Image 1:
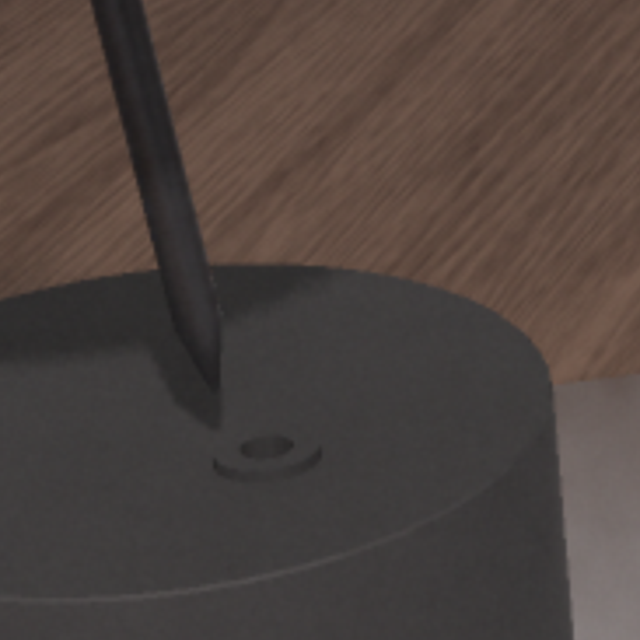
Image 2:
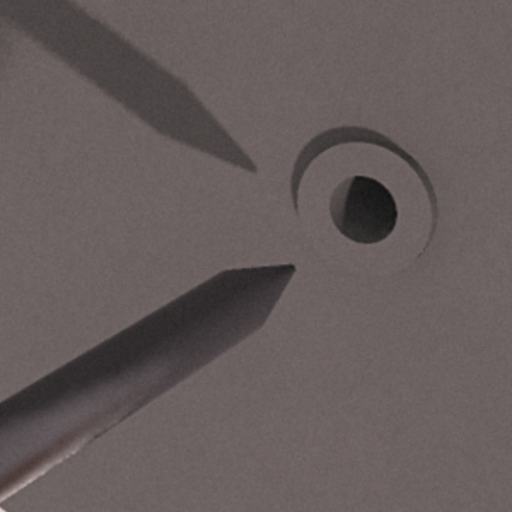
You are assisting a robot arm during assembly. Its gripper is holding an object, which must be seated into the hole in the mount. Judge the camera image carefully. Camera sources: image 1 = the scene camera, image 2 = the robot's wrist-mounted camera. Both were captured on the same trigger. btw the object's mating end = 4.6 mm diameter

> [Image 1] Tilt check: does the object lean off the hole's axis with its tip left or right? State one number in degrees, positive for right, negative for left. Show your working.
Tip at [215, 391]
30 mm back along its center line: [138, 85]
If it were straight, that would be at [179, 88]
The difference has a component of 41.5 px left
At about 11.27 px/mm, that's 41.5 / 11.27 = 3.7 mm
Its rear end leans asin(3.7 / 30) = 7° that way, so its tip points right
Answer: 7
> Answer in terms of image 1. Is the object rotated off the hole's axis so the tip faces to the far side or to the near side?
Near side
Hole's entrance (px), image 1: [266, 447]
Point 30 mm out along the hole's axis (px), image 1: [232, 148]
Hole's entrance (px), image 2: [363, 210]
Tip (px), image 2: [291, 268]
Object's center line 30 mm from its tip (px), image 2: [6, 447]
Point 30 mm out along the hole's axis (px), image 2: [177, 371]
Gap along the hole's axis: 6.0 mm
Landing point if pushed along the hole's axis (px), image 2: [323, 241]
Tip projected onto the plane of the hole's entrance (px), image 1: [222, 450]
